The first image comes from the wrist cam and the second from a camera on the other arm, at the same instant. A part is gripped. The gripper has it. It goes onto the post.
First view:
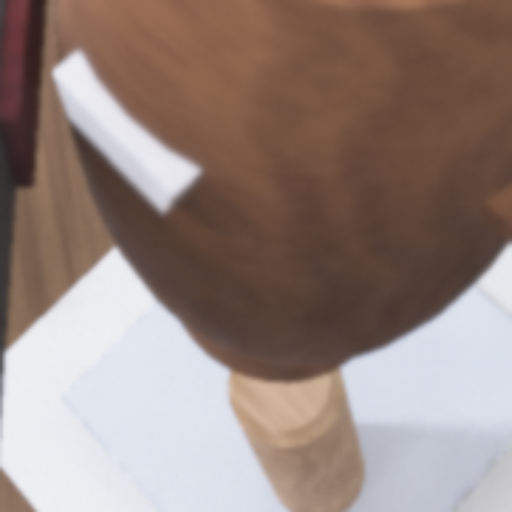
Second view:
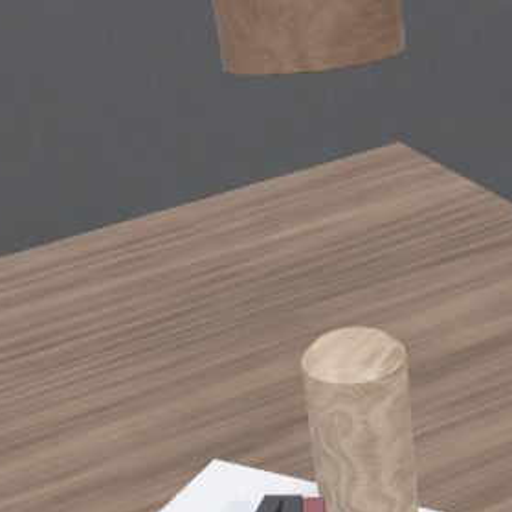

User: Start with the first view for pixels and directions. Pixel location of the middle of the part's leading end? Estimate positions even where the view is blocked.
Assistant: [278, 267]
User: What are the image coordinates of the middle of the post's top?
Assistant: [283, 382]
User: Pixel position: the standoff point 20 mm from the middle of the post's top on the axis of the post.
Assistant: [268, 341]
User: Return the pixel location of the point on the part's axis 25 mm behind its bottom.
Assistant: [291, 189]
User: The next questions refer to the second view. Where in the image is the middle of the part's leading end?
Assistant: [314, 59]
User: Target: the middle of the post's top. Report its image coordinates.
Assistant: [352, 346]
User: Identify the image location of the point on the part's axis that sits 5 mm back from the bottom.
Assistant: [310, 25]
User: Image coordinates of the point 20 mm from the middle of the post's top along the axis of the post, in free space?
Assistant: [341, 239]
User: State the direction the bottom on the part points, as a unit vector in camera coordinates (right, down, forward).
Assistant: [0.09, 0.90, 0.43]
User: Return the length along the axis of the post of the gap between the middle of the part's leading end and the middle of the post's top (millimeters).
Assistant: 48
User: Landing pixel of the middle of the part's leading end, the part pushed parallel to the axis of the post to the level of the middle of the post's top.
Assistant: [344, 335]
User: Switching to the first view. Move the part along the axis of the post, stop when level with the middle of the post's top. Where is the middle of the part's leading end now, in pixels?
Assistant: [313, 380]
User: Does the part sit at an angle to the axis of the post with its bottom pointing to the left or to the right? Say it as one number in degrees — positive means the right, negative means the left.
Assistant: -9
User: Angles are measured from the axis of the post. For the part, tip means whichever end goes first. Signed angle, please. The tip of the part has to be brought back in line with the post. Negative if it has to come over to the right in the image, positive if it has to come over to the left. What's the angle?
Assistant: -9°
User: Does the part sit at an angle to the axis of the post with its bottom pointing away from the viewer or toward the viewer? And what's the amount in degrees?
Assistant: 4° away
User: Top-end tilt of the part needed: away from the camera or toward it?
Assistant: The top end needs tilting 4° away from the camera.
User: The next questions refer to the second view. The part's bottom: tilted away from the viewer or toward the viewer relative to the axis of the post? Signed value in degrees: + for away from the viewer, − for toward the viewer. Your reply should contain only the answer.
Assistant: -10
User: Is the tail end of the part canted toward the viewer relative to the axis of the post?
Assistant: No
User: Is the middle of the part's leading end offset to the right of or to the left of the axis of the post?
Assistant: Left
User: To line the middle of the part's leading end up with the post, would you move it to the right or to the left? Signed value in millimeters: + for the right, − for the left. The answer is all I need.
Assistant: 1
